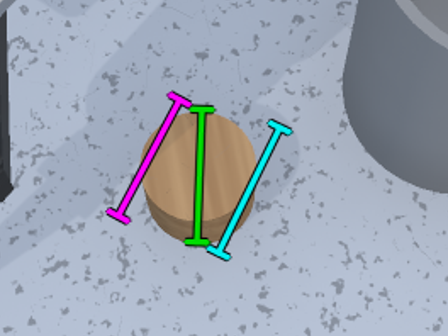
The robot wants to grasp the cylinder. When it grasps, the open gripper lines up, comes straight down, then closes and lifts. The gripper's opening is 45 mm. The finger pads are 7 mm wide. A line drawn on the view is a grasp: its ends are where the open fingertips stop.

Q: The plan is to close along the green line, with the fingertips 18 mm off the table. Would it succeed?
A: Yes.
